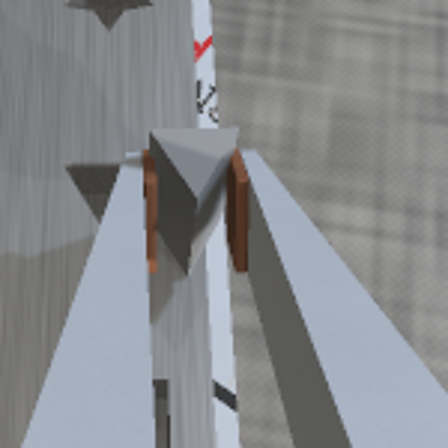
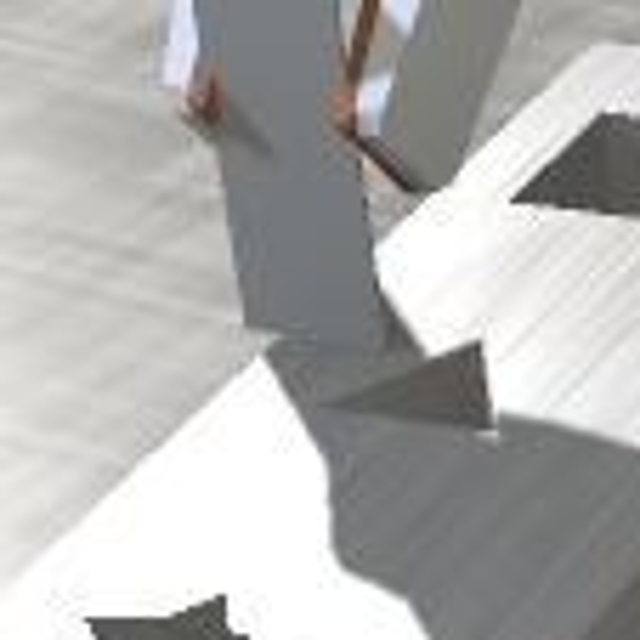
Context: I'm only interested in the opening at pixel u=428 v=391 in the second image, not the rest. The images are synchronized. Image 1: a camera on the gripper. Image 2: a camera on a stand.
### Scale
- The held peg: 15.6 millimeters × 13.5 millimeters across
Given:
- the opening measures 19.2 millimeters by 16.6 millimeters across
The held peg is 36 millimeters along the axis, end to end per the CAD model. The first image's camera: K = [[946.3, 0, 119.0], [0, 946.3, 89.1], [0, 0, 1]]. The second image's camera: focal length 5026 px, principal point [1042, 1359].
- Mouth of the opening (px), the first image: [108, 187]
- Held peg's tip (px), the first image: [185, 235]
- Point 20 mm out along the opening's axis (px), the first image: [105, 142]
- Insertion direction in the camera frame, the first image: [0.02, 0.53, 0.85]
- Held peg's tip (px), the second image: [336, 319]
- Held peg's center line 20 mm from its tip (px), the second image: [307, 130]
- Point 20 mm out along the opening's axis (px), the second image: [401, 198]
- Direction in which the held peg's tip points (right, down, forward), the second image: [0.05, 0.78, 0.62]
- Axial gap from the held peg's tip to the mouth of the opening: 0.1 mm
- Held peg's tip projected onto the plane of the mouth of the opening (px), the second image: [336, 320]
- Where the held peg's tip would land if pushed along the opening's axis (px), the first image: [185, 235]
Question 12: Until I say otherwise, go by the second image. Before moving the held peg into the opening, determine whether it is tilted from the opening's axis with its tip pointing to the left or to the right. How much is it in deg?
0 deg
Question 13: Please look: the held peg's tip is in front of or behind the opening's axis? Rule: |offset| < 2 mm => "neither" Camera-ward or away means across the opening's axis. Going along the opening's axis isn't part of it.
Behind
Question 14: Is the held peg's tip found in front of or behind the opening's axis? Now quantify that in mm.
17.5 mm behind
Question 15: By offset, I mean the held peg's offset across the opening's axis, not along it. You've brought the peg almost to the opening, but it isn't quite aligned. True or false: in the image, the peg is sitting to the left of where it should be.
True
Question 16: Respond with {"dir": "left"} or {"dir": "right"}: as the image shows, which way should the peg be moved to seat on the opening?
{"dir": "right"}
